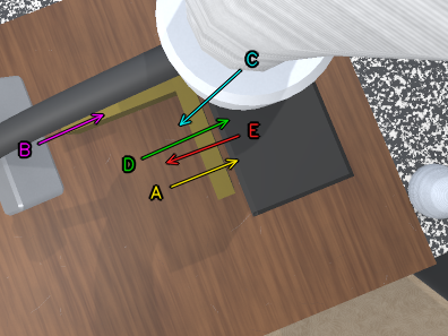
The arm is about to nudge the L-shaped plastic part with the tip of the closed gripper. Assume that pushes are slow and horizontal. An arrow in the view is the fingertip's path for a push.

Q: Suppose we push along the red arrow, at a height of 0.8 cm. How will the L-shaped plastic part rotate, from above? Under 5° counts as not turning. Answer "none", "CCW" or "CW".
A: CW
